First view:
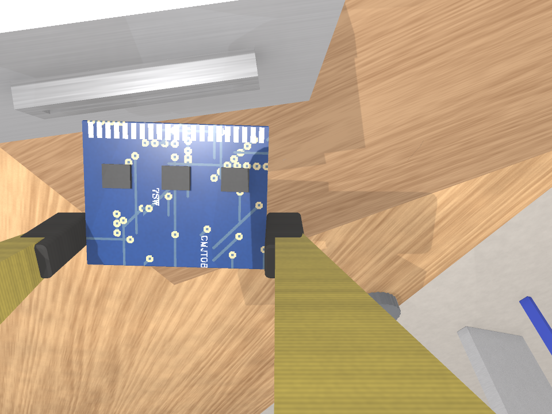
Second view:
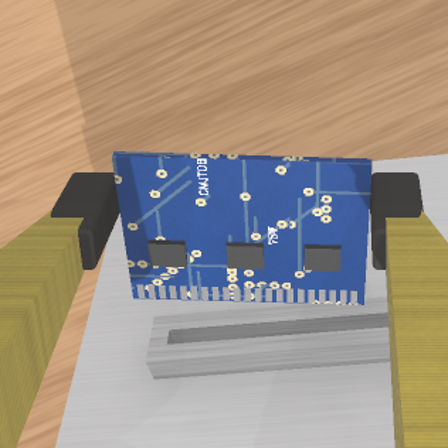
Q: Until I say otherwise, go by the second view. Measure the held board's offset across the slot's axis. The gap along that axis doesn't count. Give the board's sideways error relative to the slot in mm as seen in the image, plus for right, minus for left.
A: -4.5 mm
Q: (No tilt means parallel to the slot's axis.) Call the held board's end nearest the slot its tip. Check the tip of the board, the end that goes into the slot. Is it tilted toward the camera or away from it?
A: Toward the camera
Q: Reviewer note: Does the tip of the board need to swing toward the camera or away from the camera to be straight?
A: The tip needs to swing 3° away from the camera.
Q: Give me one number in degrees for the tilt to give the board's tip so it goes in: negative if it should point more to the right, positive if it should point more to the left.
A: -11°
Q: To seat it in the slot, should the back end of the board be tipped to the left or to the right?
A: left
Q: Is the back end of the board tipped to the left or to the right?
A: right
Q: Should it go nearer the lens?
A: Yes
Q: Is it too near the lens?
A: No
